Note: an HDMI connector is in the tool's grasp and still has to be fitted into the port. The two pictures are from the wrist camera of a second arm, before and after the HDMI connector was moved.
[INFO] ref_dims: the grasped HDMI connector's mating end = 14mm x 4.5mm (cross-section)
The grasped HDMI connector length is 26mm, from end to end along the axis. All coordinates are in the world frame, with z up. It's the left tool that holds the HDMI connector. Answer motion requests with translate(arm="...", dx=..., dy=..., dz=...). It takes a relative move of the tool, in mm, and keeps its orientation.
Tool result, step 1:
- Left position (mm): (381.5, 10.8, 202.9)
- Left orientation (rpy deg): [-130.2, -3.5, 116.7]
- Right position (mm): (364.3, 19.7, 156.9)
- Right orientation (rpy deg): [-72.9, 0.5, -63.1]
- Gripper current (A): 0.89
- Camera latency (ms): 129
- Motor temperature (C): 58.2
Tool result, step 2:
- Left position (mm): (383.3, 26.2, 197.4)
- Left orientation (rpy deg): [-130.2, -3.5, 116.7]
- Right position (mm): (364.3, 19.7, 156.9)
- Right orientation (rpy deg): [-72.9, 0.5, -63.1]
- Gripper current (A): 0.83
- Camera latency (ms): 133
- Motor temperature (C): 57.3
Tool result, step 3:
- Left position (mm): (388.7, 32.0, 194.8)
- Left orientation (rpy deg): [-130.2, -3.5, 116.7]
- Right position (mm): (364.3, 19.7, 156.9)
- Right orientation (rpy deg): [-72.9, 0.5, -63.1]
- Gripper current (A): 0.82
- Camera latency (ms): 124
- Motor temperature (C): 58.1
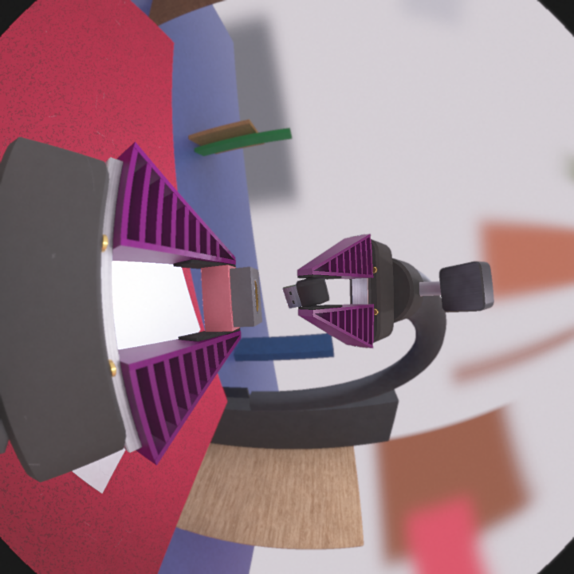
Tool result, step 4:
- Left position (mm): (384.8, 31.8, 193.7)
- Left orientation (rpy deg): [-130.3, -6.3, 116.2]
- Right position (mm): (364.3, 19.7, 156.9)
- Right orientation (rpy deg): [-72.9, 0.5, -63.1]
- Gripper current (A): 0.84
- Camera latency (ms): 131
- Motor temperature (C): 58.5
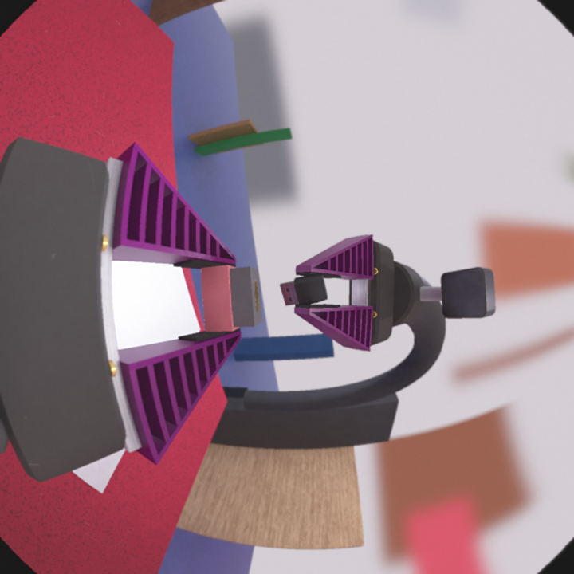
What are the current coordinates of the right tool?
(364.3, 19.7, 156.9)

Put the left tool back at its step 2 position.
translate(arm="left", dx=-1.5, dy=-5.6, dz=3.7)
